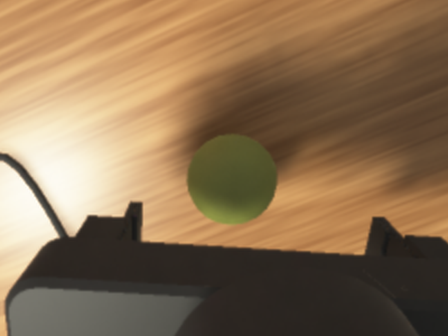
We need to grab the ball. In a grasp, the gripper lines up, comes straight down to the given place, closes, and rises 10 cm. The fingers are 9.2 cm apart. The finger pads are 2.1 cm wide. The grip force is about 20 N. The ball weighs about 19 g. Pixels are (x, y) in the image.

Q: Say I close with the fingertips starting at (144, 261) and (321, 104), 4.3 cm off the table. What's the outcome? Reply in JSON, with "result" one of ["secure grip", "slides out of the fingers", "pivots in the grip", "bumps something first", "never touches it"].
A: {"result": "never touches it"}
